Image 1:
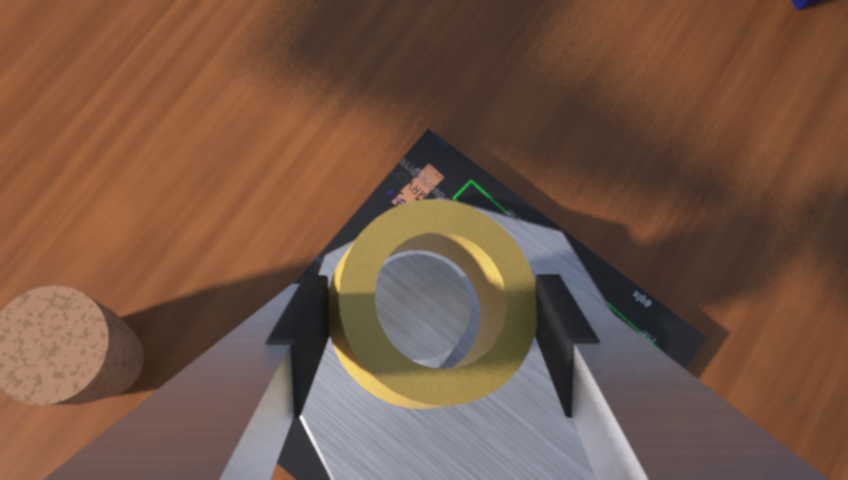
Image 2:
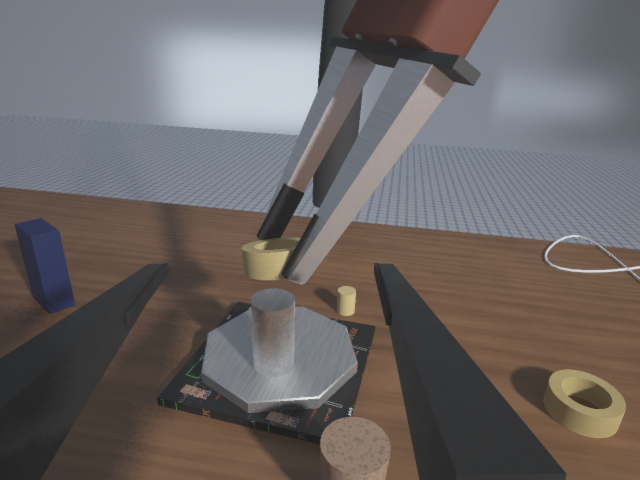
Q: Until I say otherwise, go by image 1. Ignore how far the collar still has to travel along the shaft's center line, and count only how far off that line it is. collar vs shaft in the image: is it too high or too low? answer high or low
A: low
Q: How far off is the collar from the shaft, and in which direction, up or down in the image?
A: 4.2 mm down
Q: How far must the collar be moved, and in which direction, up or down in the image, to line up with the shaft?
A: 4.2 mm up
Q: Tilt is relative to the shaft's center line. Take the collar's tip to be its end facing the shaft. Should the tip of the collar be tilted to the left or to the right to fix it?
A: The tip should be tilted to the right.
